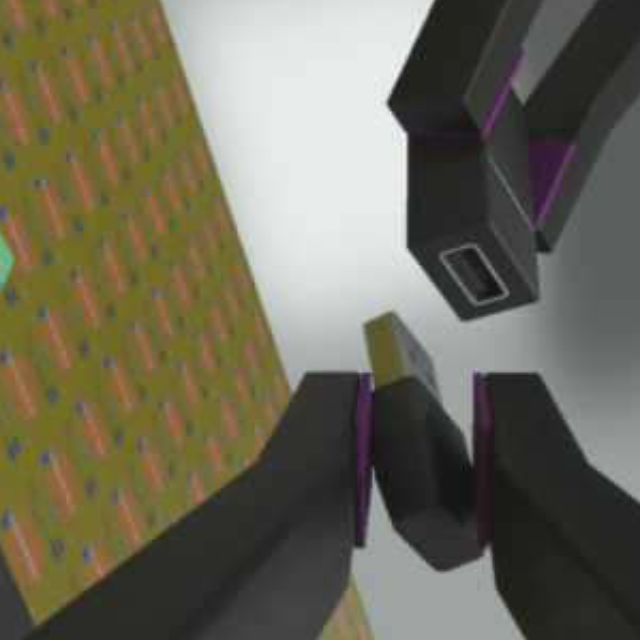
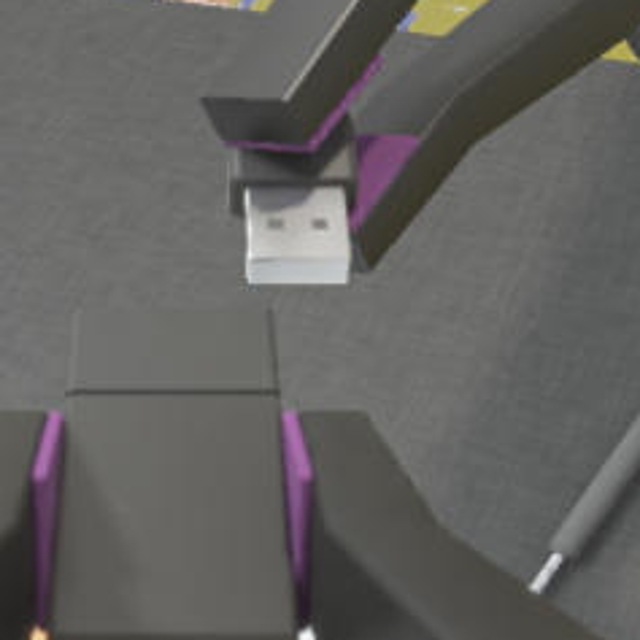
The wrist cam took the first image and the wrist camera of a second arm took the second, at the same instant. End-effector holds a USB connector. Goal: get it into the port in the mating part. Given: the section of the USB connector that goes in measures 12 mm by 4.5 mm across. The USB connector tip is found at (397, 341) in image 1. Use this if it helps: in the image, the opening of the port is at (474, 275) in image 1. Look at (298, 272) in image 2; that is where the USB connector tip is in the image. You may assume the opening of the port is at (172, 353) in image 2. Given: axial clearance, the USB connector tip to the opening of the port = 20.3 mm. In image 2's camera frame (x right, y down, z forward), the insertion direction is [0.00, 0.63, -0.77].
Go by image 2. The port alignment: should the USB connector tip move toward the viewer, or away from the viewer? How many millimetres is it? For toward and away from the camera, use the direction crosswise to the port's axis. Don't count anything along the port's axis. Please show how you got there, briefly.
Image 2: tip at (298, 272), port at (172, 353)
Image 1: tip at (397, 341), port at (474, 275)
Let g be the gap along the axis, d the offset away from image 2's camera, and s the offset to the right in image 2
s ≈ 14.6 mm
In image 2 it looks 9.7 mm out along the axis: 0.66 g - 0.75 d + 0.06 s = 9.7
In image 1 it looks 8.1 mm out along the axis: 0.78 g + 0.19 d - 0.6 s = 8.1
Solving: g = 20.2 mm, d = 6.0 mm
Final answer: 6.0 mm toward

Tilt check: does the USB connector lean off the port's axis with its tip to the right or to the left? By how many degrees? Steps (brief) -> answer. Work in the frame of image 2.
Tip at (298, 272)
10 mm back along its center line: (294, 210)
If it were straight, that would be at (293, 222)
The difference has a component of 1.4 px to the right
At about 8.12 px/mm, that's 1.4 / 8.12 = 0.2 mm
Its rear end leans asin(0.2 / 10) = 1° that way, so its tip points to the left
Final answer: 1° left

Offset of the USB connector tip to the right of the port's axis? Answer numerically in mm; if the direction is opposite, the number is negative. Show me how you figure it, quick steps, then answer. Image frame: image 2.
Tip at (298, 272), port at (172, 353)
Gap along the axis ≈ 20.3 mm
Pushed straight in, it lands at (311, 387)
Its miss has a component of 136.8 px to the right
Scale that way ≈ 9.38 px/mm
Offset = 136.8 / 9.38 = 14.6 mm
Final answer: 14.6

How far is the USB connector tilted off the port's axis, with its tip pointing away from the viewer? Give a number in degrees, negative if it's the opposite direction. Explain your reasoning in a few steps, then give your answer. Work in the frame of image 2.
Tip at (298, 272)
10 mm back along its center line: (294, 210)
If it were straight, that would be at (293, 222)
The difference has a component of 12.8 px toward the viewer
At about 6.59 px/mm, that's 12.8 / 6.59 = 1.9 mm
Its rear end leans asin(1.9 / 10) = 11° that way, so its tip points away from the viewer
Final answer: 11

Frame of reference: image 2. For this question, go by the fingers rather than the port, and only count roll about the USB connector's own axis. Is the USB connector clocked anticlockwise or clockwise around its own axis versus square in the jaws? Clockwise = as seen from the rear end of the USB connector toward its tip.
anticlockwise
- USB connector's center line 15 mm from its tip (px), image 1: (417, 435)
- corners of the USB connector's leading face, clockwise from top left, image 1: (361, 322), (393, 308), (432, 359), (402, 372)
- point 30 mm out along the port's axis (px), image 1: (480, 453)
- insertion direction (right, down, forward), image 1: [0.01, -0.77, 0.64]
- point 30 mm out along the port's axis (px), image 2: (172, 192)
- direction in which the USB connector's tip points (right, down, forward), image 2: [0.00, 0.77, -0.63]
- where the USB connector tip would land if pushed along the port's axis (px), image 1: (400, 222)

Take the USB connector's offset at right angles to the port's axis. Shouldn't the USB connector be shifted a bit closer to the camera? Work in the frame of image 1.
No

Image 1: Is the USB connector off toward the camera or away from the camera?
toward the camera
